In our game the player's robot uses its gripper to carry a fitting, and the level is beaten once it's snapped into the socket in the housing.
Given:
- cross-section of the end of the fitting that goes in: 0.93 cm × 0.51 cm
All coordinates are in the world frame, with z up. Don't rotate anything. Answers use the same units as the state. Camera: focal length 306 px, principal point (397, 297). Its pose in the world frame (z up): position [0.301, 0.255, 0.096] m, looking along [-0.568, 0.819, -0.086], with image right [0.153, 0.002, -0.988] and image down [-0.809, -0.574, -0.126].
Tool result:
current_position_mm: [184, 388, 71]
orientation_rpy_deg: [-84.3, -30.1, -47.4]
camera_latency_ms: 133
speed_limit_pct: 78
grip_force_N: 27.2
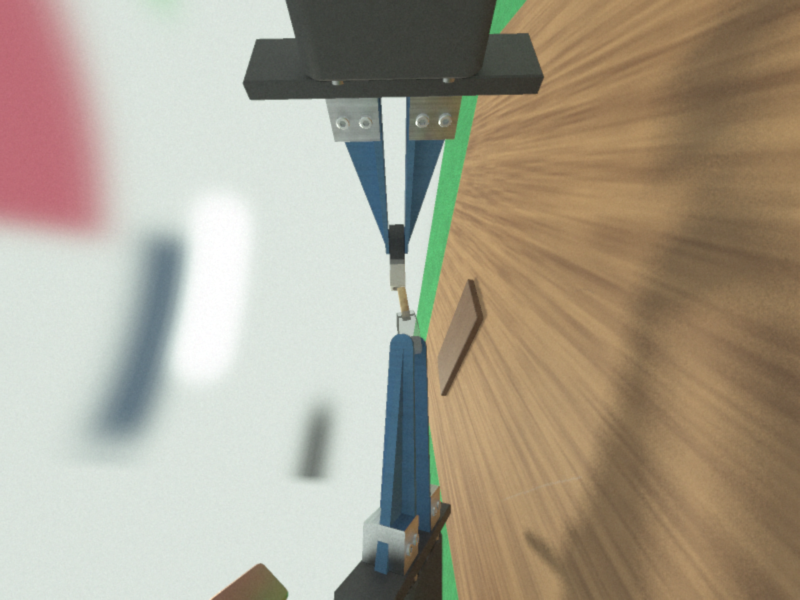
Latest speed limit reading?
78%
